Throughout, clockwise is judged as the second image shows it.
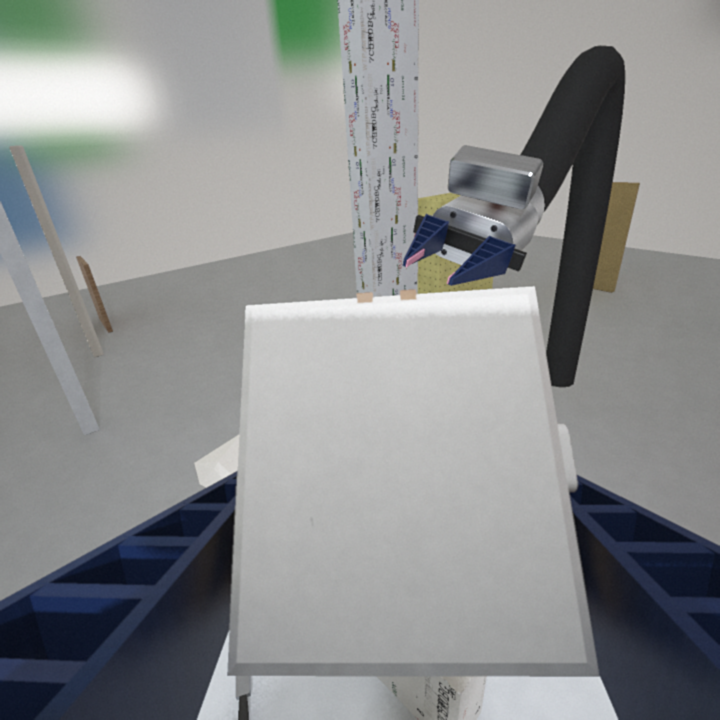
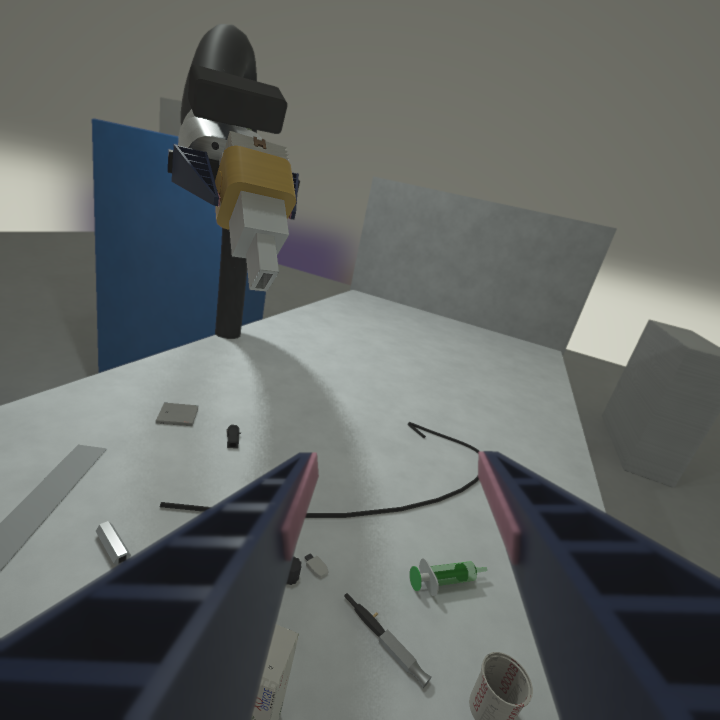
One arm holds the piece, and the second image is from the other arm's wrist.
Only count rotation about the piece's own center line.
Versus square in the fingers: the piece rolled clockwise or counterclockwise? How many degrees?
Clockwise, 2 deg
